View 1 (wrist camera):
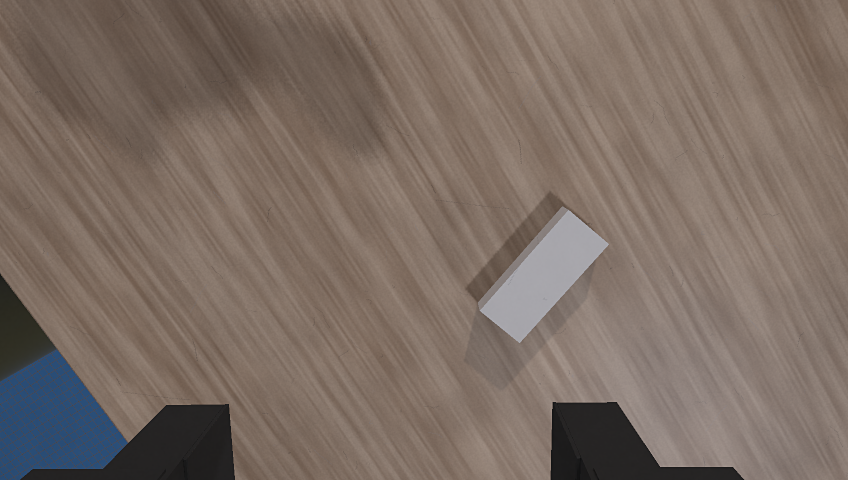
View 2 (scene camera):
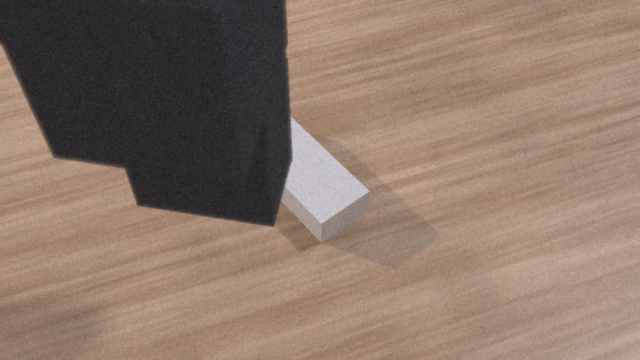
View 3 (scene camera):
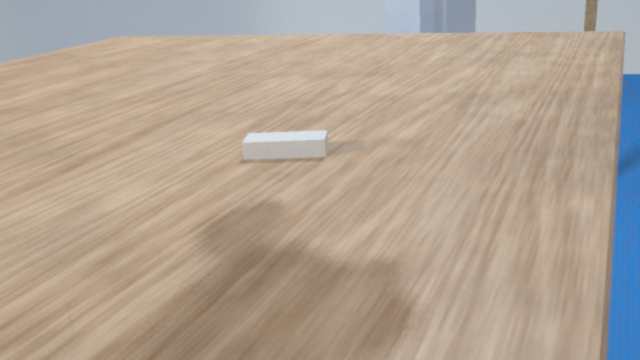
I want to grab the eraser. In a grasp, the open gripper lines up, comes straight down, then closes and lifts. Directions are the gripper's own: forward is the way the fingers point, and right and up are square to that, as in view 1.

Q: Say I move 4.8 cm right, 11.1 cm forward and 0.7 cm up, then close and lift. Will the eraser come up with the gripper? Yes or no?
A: Yes

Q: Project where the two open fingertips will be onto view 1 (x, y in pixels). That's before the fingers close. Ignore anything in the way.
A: (451, 278) and (620, 277)

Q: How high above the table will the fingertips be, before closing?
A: 0.4 cm

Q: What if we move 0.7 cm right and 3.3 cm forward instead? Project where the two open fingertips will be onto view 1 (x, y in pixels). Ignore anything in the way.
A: (303, 381) and (555, 380)

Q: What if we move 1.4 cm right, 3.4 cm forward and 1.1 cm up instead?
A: (329, 339) and (582, 337)

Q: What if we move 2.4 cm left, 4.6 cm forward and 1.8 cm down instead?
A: (208, 421) and (434, 420)
